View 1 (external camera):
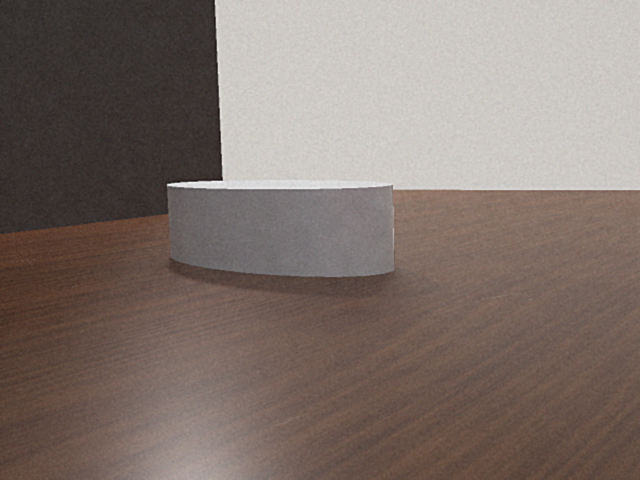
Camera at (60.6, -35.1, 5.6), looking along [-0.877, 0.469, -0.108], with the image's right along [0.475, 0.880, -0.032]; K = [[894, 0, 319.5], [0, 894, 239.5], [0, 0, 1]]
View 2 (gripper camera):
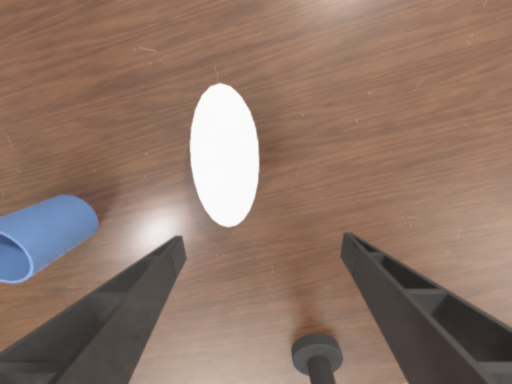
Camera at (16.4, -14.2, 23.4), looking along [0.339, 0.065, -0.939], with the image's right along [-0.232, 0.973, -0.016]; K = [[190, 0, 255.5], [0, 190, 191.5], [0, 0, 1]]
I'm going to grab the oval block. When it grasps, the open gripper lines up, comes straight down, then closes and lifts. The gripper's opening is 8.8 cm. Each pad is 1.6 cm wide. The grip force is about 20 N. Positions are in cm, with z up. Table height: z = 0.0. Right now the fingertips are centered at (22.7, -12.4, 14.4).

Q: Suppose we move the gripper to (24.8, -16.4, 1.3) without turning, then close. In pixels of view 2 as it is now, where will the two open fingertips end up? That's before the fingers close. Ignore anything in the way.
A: (189, 189) and (260, 187)

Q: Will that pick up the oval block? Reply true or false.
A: true
